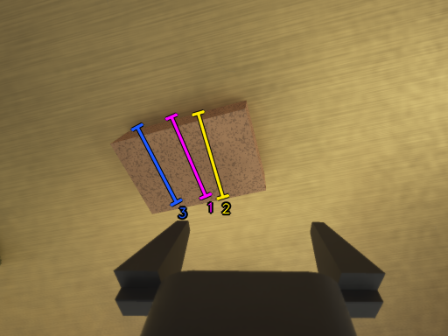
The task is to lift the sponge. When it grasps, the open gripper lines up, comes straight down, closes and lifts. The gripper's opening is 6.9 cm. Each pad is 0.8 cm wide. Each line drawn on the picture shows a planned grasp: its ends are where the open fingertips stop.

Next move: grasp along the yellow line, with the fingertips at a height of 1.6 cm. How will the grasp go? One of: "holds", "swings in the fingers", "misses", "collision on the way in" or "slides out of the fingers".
holds
